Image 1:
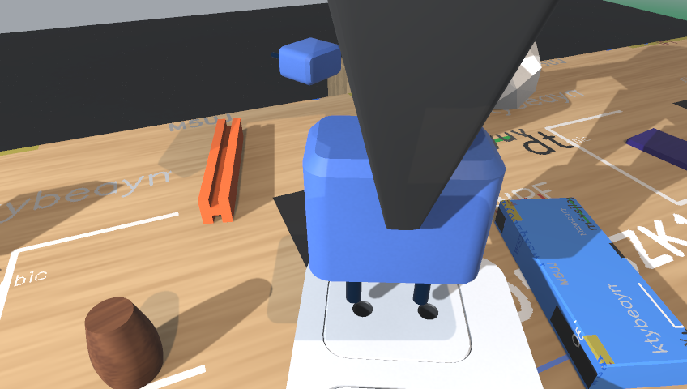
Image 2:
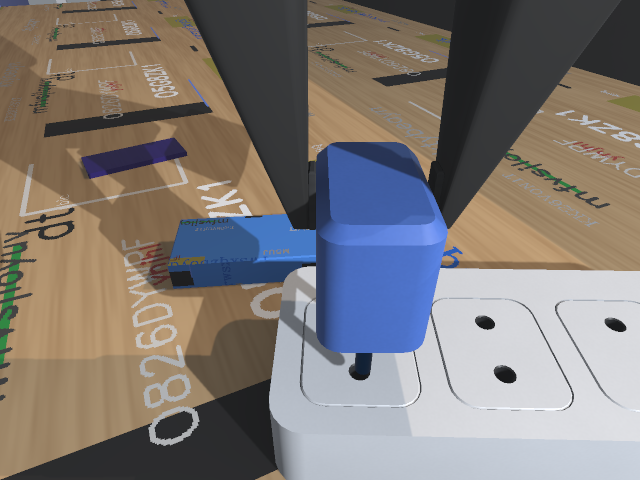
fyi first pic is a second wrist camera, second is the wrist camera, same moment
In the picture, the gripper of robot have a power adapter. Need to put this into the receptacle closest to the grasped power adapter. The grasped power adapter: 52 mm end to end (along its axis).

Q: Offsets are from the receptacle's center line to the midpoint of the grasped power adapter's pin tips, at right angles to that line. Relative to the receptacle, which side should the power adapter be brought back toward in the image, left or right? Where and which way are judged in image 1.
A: Right
